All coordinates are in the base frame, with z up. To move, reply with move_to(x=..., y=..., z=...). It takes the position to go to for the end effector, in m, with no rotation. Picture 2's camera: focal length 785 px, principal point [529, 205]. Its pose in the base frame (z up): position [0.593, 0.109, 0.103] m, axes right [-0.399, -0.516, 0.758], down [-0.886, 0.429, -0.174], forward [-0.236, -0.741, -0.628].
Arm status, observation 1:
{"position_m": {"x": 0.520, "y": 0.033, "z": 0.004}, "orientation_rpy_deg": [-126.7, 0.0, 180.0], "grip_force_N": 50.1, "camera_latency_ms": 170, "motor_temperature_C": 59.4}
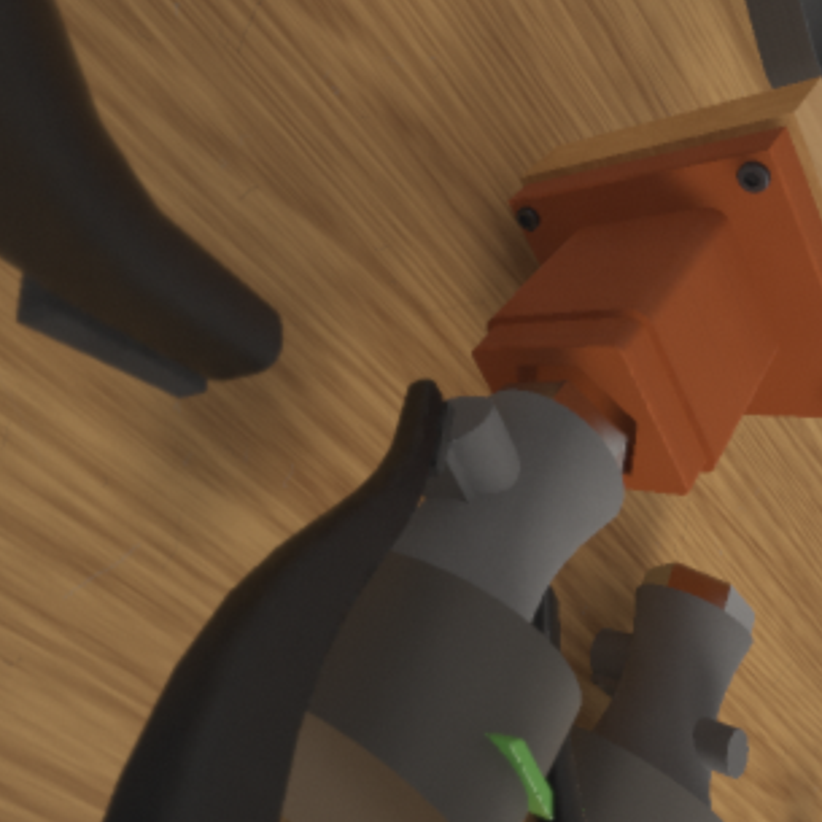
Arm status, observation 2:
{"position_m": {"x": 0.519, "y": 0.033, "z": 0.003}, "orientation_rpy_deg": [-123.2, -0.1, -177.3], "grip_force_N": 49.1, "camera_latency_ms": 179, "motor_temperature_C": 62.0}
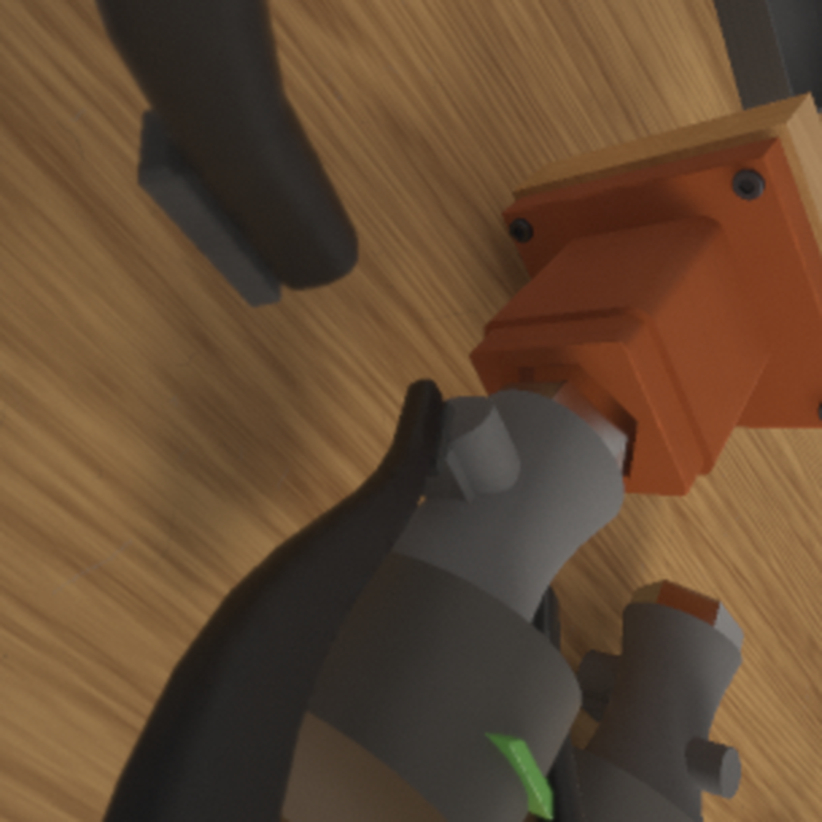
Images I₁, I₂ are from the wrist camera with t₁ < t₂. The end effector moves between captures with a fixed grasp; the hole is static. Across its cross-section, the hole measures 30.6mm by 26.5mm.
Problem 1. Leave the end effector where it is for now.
move_to(x=0.519, y=0.033, z=0.003)
